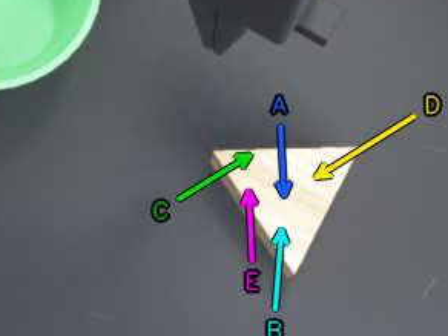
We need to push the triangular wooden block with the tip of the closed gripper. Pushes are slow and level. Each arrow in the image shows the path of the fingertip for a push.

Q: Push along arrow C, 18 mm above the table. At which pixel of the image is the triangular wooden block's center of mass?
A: (285, 194)

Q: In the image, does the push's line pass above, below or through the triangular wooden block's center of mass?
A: Above it

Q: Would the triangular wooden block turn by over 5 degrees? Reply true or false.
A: true
